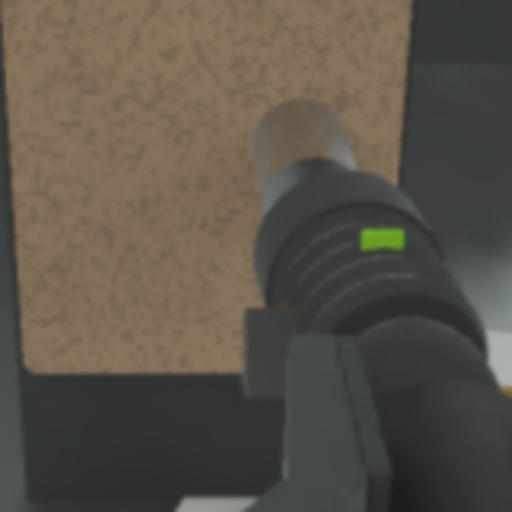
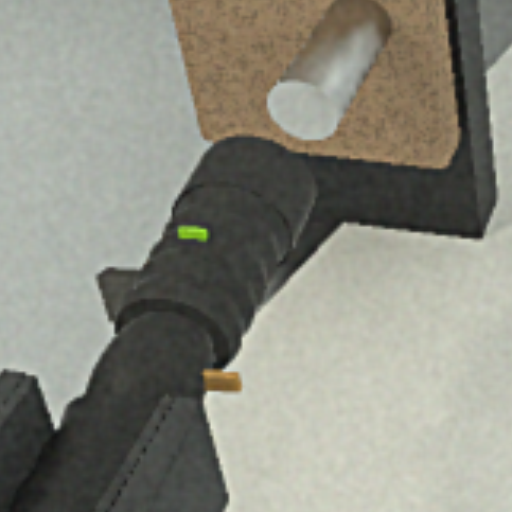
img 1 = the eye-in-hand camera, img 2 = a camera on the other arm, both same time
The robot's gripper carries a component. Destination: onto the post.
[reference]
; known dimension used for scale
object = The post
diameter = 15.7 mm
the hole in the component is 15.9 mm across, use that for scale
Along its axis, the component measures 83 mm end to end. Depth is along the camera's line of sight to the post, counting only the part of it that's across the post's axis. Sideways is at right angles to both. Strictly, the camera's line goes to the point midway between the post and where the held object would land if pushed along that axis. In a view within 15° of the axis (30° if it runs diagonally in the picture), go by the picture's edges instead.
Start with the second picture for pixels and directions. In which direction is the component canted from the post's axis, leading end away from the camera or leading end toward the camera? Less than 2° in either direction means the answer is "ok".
away
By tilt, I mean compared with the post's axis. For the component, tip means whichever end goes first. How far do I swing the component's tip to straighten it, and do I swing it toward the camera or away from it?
3°, toward the camera
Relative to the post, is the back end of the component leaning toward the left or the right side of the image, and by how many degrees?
Toward the right side, 3 degrees
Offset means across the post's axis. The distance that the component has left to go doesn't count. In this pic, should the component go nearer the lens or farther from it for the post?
Farther
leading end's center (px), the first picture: (338, 252)
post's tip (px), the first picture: (314, 208)
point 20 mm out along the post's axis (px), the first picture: (327, 259)
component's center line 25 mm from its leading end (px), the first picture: (376, 330)
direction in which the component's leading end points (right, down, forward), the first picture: [-0.08, -0.49, 0.87]
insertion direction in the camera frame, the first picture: [0.00, -0.50, 0.87]
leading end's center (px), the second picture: (258, 180)
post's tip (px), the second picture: (302, 111)
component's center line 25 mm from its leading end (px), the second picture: (203, 282)
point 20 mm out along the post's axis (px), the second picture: (259, 178)
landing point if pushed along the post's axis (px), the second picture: (306, 104)
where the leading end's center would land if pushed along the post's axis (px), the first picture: (323, 197)
